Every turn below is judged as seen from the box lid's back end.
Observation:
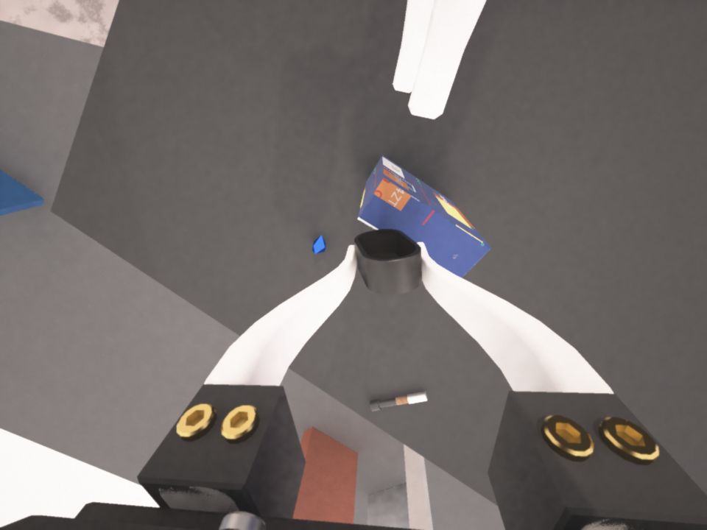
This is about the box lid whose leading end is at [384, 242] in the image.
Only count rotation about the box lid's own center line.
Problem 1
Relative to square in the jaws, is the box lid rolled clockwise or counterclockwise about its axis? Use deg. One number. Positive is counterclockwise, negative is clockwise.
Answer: -16.0
